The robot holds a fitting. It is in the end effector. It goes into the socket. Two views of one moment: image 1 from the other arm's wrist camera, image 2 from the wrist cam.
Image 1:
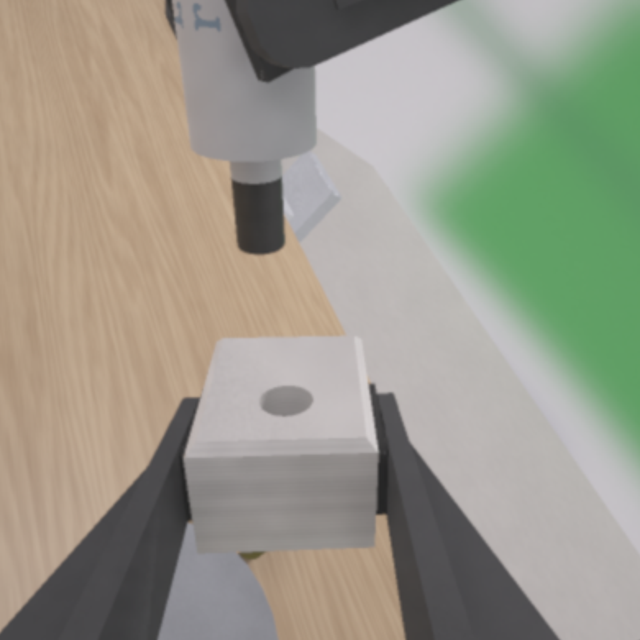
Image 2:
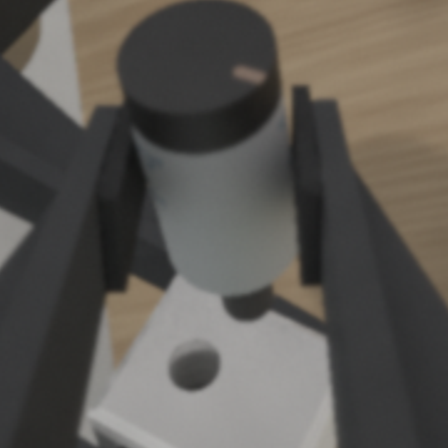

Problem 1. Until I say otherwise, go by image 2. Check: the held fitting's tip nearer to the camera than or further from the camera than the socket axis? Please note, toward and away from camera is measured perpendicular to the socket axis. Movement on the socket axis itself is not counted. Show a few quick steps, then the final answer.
Image 2: tip at [248, 299], socket at [194, 364]
Image 1: tip at [261, 245], socket at [286, 400]
Let g be the gap along the axis, d the offset away from image 2's camera, and s the offset to the right in image 2
s ≈ 7.4 mm
In image 2 it looks 5.1 mm out along the axis: 0.44 g + 0.9 d - 0.06 s = 5.1
In image 1 it looks 18.9 mm out along the axis: 0.82 g - 0.32 d + 0.47 s = 18.9
Solving: g = 17.8 mm, d = -2.5 mm
Answer: nearer
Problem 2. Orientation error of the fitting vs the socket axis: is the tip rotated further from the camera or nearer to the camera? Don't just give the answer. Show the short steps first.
Tip at [248, 299]
30 mm back along its center line: [211, 123]
If it were straight, that would be at [232, 131]
The difference has a component of 12.2 px further from the camera
At about 8.62 px/mm, that's 12.2 / 8.62 = 1.4 mm
Its tail end leans asin(1.4 / 30) = 3° that way, so its tip points nearer to the camera
Answer: nearer
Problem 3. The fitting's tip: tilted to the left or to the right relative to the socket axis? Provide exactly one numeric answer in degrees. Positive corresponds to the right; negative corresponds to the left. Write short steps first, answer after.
Tip at [248, 299]
30 mm back along its center line: [211, 123]
If it were straight, that would be at [232, 131]
The difference has a component of 19.2 px to the left
At about 10.94 px/mm, that's 19.2 / 10.94 = 1.8 mm
Its tail end leans asin(1.8 / 30) = 3° that way, so its tip points to the right
Answer: +3
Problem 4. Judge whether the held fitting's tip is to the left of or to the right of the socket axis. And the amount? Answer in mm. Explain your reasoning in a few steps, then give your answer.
Tip at [248, 299], socket at [194, 364]
Gap along the axis ≈ 17.8 mm
Pushed straight in, it lands at [255, 372]
Its miss has a component of 60.1 px to the right
Scale that way ≈ 8.07 px/mm
Offset = 60.1 / 8.07 = 7.4 mm
Answer: 7.4 mm right
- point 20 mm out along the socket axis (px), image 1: [279, 249]
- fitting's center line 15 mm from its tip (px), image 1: [252, 120]
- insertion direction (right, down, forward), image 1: [0.00, 0.90, 0.44]
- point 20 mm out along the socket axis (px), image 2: [178, 281]
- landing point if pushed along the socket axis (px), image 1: [269, 369]
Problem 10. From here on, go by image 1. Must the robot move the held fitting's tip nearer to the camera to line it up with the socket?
yes
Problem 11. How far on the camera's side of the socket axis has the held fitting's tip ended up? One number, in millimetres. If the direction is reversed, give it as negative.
-7.6
